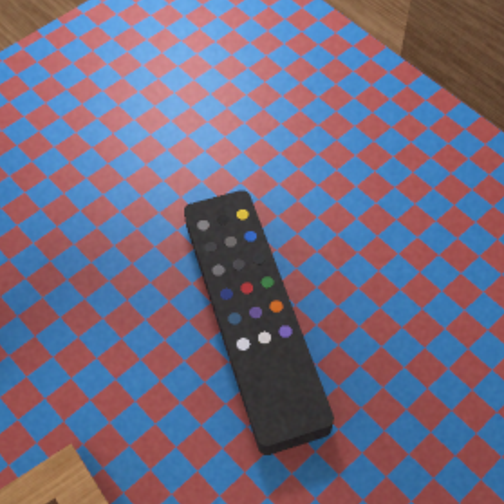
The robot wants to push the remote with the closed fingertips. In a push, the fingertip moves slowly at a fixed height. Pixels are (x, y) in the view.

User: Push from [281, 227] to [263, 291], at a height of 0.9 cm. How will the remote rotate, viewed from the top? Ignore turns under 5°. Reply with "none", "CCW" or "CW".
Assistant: CCW
